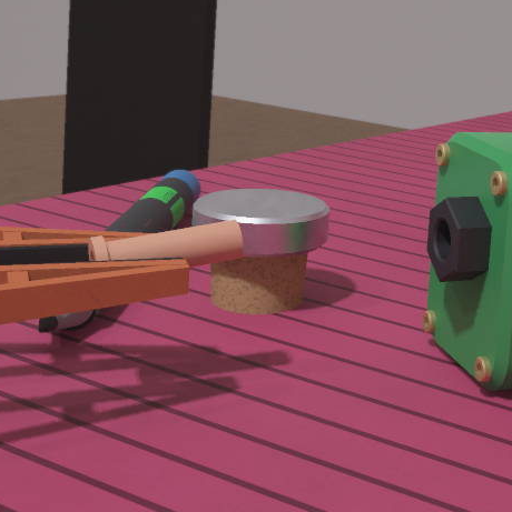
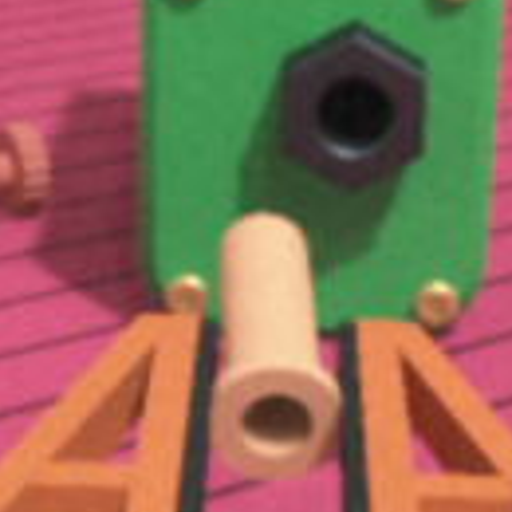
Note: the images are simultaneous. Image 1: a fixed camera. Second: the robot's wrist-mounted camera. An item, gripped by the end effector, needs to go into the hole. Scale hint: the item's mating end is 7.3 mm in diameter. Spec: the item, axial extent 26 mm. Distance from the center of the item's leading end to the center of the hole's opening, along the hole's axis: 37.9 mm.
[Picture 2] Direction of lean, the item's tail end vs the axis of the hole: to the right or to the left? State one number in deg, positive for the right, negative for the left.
3.0
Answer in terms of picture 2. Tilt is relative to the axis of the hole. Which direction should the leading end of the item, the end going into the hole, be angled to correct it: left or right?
right
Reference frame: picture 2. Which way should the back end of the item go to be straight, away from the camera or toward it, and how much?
Toward the camera, 7.8 degrees.
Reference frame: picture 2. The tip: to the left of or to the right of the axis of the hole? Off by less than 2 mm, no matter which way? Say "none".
Left
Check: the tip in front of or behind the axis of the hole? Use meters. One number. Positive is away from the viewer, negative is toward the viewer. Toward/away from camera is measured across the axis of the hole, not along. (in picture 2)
0.0002
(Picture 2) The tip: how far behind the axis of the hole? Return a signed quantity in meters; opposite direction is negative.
0.0002
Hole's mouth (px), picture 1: [441, 239]
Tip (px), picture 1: [237, 238]
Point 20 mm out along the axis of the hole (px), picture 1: [343, 244]
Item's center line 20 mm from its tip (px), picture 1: [126, 259]
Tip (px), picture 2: [262, 253]
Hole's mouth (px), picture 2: [353, 116]
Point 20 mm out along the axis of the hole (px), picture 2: [359, 180]
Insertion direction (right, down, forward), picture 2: [0.04, -0.34, 0.94]
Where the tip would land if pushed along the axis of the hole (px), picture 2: [269, 120]
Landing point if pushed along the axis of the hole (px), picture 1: [425, 231]
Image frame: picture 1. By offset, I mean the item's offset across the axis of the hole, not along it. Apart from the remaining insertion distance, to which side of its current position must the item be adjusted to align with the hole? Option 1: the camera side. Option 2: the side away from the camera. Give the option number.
1
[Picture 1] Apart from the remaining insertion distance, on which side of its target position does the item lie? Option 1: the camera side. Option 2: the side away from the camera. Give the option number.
2
